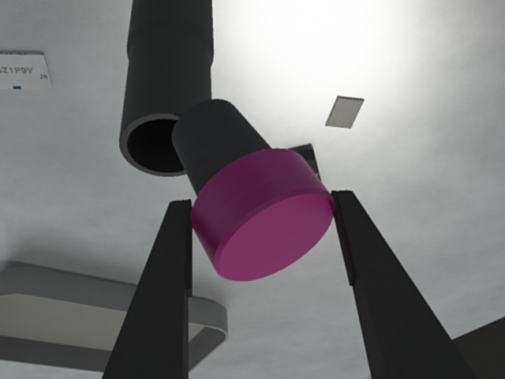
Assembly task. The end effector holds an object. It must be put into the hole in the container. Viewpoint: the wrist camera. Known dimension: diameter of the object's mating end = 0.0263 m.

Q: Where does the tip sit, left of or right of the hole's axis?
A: right
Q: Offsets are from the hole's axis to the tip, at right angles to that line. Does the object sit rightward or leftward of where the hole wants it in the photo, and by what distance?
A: Rightward, 12.6 mm
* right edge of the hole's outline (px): (205, 148)
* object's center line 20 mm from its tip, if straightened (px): (206, 176)
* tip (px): (205, 128)
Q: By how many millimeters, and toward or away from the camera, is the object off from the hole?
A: 17.0 mm toward the camera.
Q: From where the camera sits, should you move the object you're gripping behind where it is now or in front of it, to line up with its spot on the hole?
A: Behind
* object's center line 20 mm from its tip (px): (234, 171)
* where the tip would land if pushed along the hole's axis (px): (205, 111)
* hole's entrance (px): (166, 147)
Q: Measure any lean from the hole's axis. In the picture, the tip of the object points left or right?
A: left
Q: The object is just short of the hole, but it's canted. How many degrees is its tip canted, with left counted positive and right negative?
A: +23.4°
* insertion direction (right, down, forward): [-0.07, -0.77, 0.63]
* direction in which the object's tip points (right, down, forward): [-0.46, -0.70, 0.55]
